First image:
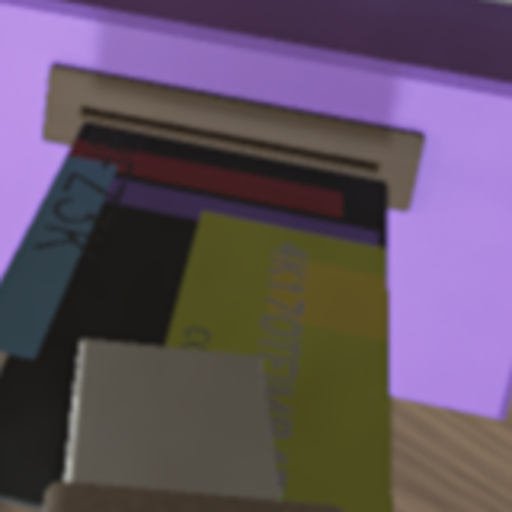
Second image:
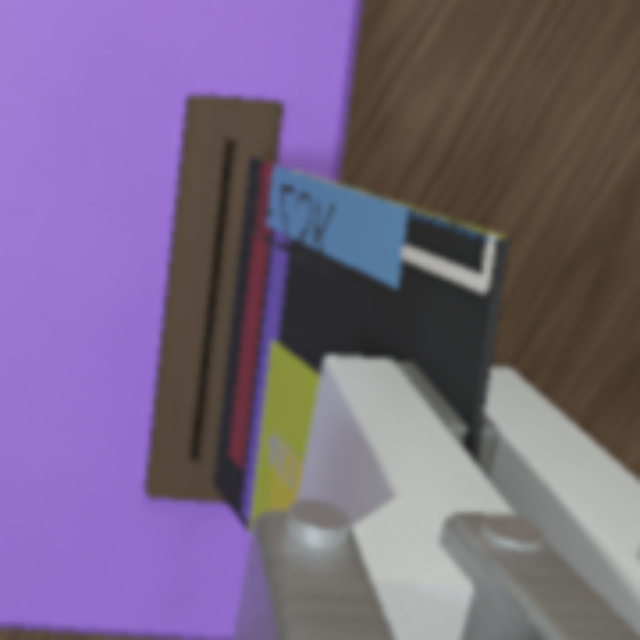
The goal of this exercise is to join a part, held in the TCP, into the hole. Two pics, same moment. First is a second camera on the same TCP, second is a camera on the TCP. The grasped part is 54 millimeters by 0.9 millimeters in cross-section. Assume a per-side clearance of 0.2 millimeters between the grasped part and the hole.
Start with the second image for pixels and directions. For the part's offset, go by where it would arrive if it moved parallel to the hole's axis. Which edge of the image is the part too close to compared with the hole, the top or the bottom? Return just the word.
bottom
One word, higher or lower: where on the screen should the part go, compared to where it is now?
higher
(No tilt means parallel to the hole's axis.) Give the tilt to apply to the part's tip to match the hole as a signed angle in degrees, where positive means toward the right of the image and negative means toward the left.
+2°
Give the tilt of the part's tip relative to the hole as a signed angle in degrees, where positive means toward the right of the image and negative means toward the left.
-2°
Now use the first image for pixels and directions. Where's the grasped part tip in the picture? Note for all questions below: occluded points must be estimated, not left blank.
(233, 152)
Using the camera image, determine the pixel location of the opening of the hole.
(228, 139)
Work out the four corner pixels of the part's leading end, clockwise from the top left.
(92, 121), (379, 178), (378, 183), (91, 126)
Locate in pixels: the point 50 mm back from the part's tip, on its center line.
(190, 326)
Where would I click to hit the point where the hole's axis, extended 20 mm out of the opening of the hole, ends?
(214, 198)
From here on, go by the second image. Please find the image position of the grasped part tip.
(233, 324)
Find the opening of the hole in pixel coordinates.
(213, 304)
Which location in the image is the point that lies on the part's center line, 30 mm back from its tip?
(290, 370)
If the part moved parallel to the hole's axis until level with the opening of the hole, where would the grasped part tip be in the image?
(223, 314)
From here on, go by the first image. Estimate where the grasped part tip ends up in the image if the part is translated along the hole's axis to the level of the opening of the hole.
(238, 132)
